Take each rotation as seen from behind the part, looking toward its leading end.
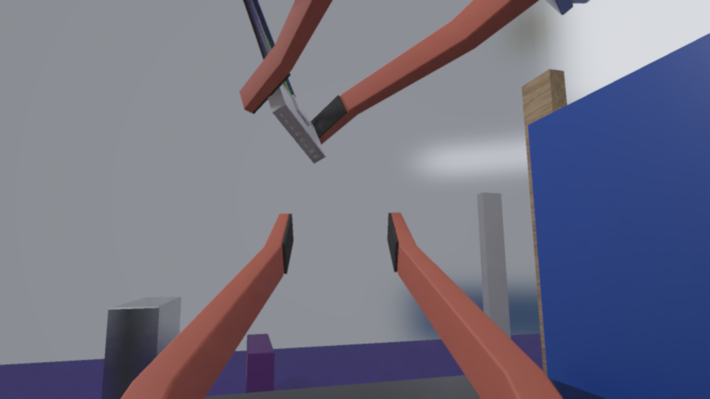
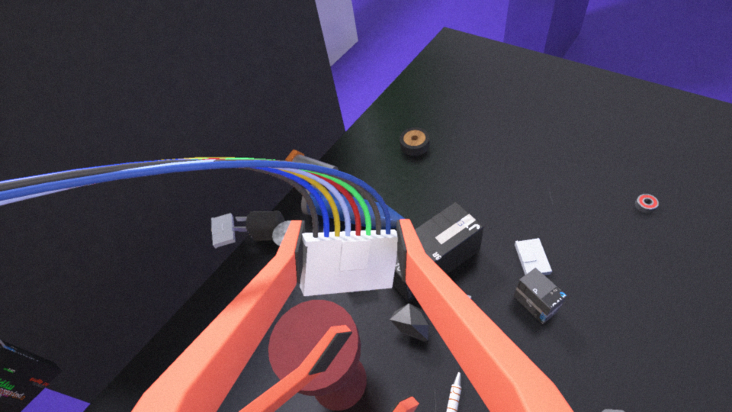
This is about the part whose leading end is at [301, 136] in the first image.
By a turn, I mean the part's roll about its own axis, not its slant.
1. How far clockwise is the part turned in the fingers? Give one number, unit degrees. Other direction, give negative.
-18.4

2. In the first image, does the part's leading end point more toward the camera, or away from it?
Toward

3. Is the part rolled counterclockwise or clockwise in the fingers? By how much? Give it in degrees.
18.4 degrees counterclockwise
